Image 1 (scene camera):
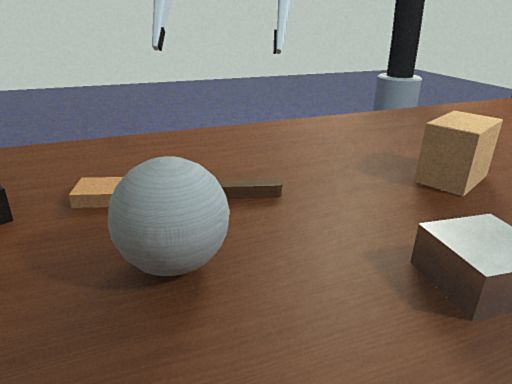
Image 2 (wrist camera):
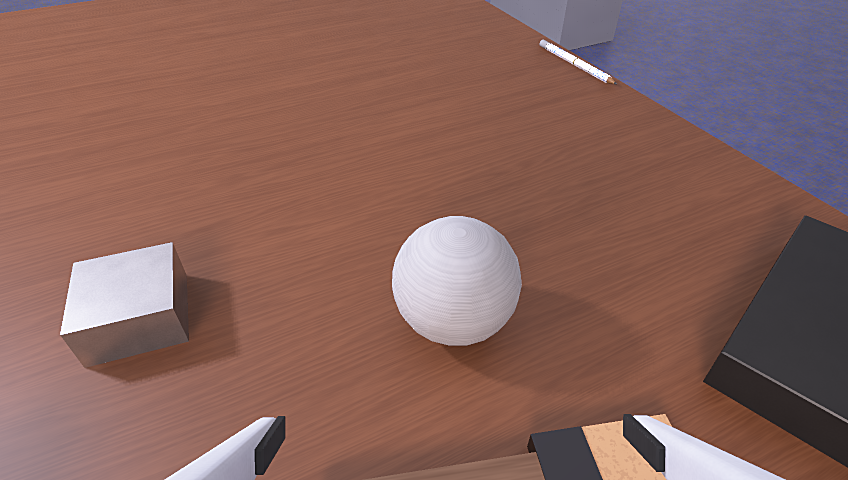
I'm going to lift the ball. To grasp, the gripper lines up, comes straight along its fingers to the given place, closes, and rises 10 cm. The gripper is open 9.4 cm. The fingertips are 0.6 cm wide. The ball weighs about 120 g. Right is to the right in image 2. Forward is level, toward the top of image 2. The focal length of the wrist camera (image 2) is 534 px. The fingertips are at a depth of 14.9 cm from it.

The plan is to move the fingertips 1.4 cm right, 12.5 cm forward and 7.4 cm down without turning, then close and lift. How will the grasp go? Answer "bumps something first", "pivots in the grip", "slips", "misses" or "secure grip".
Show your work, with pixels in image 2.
Open fingertips: (377, 279) and (549, 279)
Their height above the table: 4.6 cm
Way in: clear.
The fingers overlap it by 2.3 cm from their tips.
Width at the pads: 6.6 cm
Once gripped, the pads press on it about 25° from head-on.
Weight: about 120 g
Center of mass: (456, 280)
The pads can hold that.
Answer: secure grip

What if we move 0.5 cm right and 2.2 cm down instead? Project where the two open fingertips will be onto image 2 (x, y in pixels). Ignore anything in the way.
(315, 461) and (621, 459)

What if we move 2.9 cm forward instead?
(303, 340) and (597, 338)

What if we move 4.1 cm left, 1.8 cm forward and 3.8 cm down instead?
(198, 431) and (465, 429)
